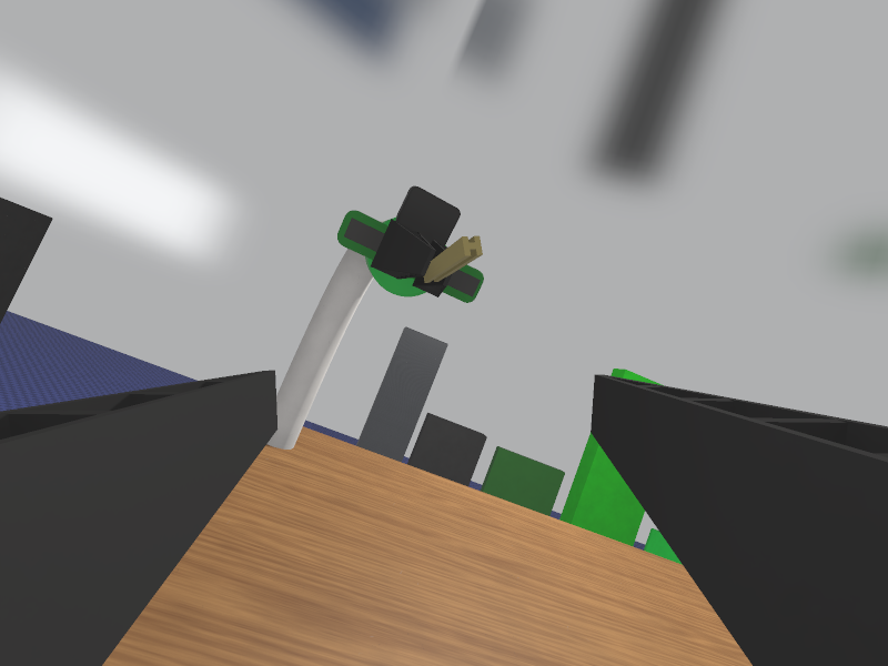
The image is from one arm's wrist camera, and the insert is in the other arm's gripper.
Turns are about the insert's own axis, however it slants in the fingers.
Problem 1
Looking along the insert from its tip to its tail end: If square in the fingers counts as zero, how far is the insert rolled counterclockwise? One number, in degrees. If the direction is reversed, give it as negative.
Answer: 30
